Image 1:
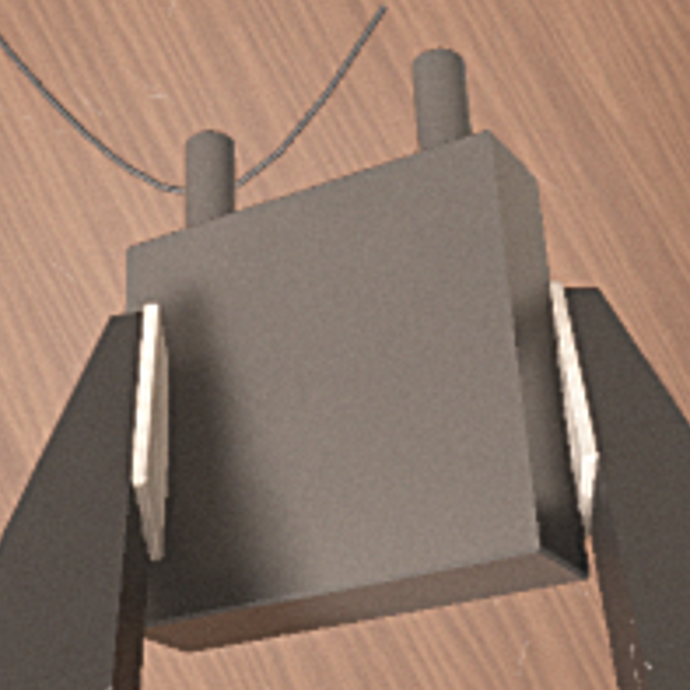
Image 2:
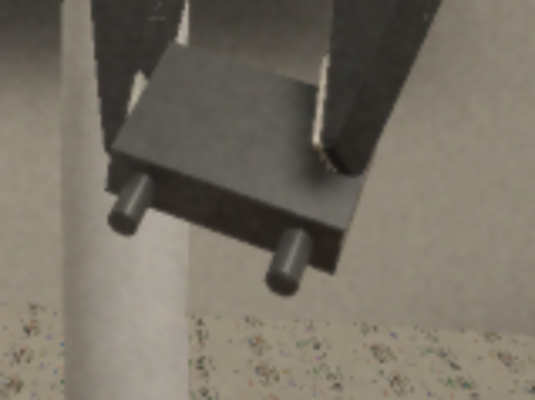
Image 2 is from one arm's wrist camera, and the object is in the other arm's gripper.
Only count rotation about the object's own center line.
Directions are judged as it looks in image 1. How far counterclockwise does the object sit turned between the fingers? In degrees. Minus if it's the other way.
28
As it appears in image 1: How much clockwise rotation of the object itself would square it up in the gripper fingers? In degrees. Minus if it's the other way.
28
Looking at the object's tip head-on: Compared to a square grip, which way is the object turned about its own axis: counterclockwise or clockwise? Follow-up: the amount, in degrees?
28° clockwise
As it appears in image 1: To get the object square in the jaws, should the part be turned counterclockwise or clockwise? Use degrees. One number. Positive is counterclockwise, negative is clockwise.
-28
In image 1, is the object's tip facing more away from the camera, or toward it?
away
